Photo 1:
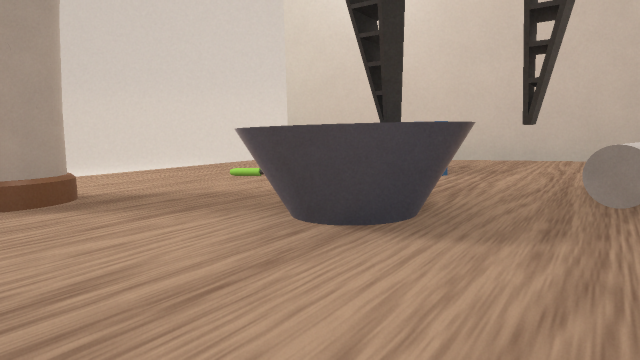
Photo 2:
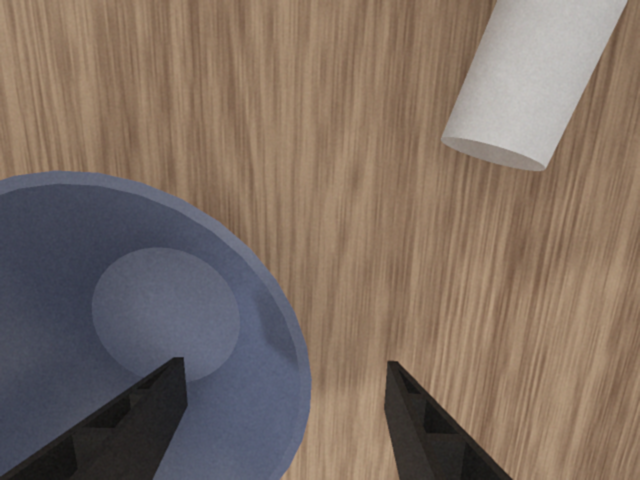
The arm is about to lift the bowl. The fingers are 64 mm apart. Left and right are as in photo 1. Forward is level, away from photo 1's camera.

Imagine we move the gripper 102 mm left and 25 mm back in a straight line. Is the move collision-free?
No
